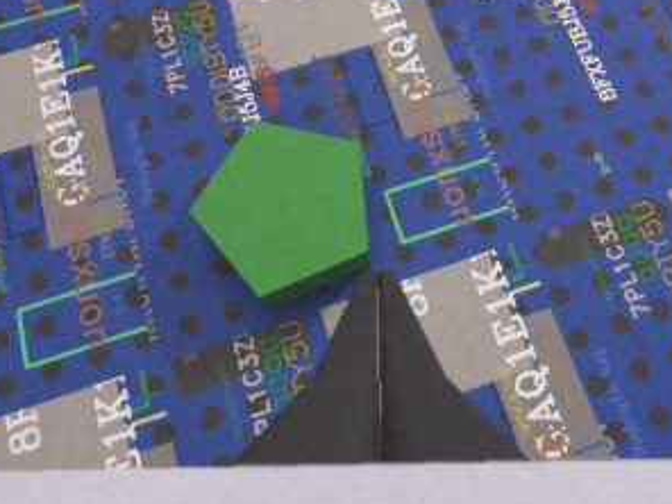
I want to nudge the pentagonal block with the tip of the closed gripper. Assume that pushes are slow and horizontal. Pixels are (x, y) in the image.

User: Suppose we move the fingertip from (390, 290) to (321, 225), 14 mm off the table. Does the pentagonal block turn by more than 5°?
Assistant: Yes
